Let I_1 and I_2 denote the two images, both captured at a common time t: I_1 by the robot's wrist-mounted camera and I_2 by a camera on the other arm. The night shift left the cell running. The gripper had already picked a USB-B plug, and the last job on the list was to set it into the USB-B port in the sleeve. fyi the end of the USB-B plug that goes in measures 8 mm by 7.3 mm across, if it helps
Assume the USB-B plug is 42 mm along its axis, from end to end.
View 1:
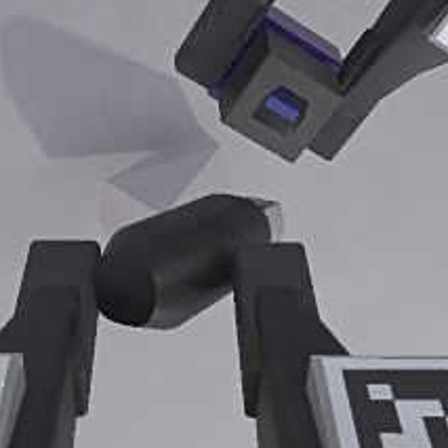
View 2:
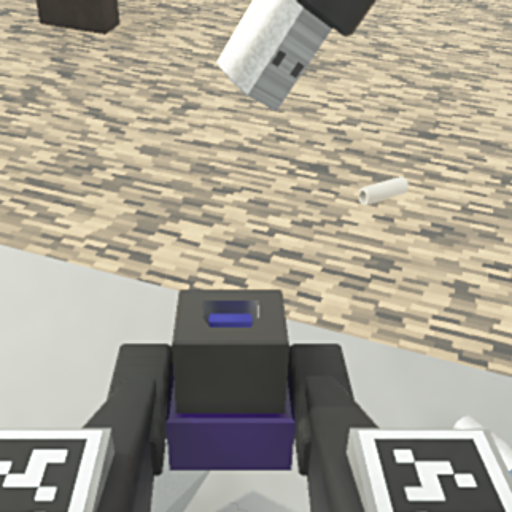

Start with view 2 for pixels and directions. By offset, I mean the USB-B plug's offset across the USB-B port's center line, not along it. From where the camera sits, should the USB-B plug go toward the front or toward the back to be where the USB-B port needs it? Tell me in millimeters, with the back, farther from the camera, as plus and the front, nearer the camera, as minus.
-7 mm
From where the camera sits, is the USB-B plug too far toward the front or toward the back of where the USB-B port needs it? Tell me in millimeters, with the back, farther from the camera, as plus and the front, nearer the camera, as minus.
+7 mm
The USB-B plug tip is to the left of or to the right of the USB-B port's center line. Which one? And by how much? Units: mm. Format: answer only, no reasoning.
2 mm right
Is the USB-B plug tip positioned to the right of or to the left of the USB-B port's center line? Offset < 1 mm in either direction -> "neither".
right
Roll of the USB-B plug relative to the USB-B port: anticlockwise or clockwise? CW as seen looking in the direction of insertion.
anticlockwise
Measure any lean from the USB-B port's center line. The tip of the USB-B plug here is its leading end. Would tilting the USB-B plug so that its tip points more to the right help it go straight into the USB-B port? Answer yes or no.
yes
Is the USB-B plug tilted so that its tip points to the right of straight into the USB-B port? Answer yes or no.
no
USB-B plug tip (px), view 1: [261, 221]
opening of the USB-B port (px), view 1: [282, 111]
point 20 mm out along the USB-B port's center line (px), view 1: [294, 163]
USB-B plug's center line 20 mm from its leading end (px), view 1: [206, 248]
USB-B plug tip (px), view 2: [249, 90]
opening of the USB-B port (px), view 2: [230, 313]
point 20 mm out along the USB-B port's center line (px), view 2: [230, 182]
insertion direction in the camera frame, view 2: [0.00, 0.81, 0.59]
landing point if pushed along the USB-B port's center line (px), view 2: [246, 289]
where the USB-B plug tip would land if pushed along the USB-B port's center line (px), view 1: [248, 135]
